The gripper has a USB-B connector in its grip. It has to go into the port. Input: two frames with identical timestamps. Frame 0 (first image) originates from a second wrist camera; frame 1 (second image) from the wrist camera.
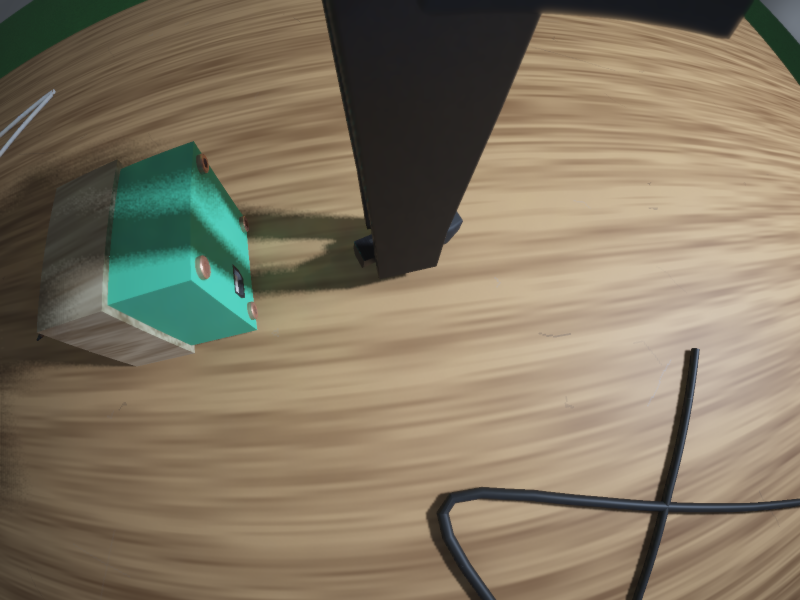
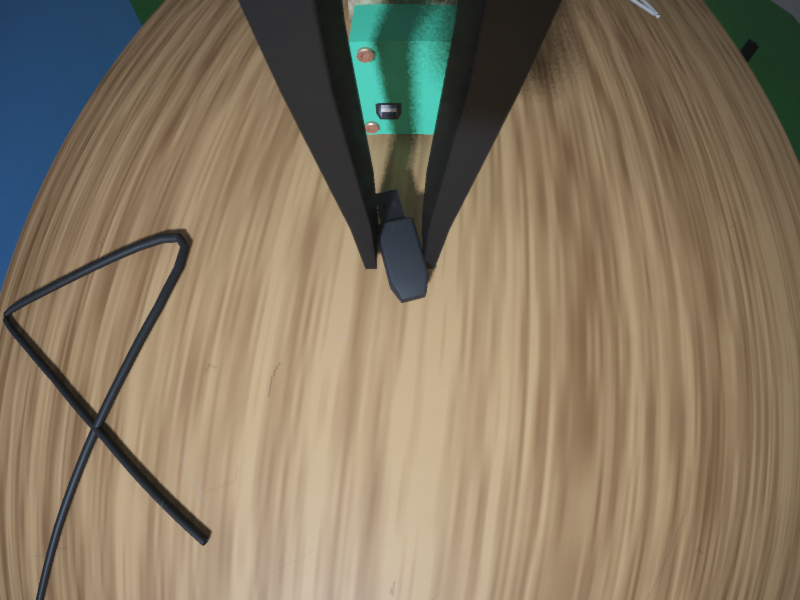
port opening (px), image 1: (239, 283)
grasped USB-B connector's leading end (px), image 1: (358, 256)
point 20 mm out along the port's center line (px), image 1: (294, 269)
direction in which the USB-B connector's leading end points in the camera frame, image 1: [-0.87, 0.41, -0.27]
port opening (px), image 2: (388, 111)
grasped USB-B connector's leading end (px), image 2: (385, 195)
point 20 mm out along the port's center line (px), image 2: (388, 147)
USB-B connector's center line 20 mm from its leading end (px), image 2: (399, 247)
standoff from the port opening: 41 mm
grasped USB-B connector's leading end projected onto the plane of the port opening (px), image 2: (387, 112)
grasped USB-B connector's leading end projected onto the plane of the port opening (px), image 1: (240, 285)
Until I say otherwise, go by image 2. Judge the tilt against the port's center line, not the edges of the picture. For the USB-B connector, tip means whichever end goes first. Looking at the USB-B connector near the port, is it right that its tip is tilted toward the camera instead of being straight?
Yes
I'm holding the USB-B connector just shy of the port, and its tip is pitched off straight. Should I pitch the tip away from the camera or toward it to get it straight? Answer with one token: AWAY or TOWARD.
AWAY
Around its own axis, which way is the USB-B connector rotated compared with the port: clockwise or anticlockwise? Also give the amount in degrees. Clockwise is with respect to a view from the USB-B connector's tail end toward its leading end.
0°
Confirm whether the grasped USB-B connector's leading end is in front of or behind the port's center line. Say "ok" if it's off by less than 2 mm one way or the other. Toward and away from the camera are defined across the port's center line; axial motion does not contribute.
ok
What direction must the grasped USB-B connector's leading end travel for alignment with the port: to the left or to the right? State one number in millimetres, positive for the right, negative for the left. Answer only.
1
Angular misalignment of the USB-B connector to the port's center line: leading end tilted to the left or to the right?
left
